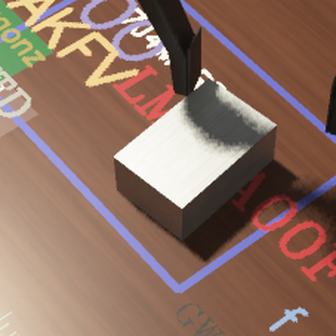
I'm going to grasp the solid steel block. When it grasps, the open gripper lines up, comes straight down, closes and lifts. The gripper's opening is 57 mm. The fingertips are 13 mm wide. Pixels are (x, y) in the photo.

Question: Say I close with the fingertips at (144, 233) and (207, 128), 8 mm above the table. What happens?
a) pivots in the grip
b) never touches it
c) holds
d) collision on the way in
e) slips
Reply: d
